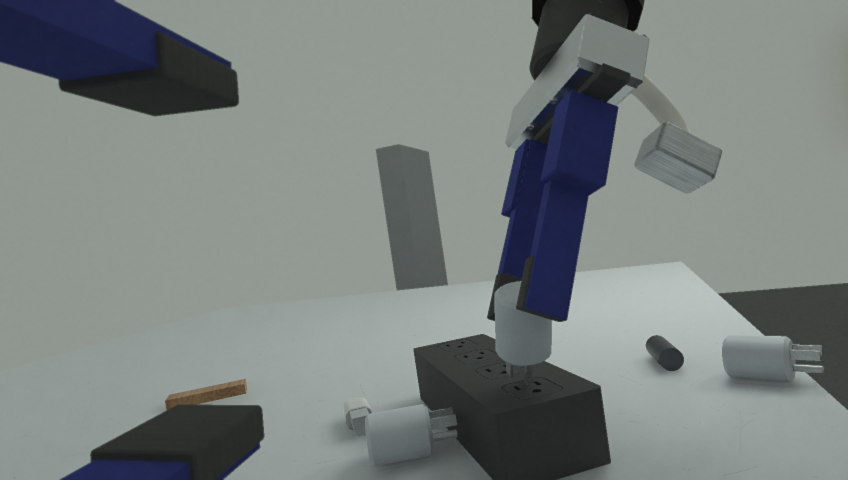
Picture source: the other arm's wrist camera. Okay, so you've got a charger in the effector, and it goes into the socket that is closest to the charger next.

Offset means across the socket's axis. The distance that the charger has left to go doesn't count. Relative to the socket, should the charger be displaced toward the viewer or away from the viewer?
Toward the viewer

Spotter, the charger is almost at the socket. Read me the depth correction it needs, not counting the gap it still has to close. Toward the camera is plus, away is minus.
+8.6 mm

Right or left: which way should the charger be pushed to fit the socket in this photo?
It should be pushed to the right.

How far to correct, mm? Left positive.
-3.7 mm

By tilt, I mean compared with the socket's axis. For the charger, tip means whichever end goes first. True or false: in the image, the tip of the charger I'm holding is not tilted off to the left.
False

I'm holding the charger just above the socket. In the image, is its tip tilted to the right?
No

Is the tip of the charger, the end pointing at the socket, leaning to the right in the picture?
No

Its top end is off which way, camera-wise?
Toward the camera.

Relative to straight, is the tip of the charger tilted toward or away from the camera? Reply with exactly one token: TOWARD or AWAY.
AWAY
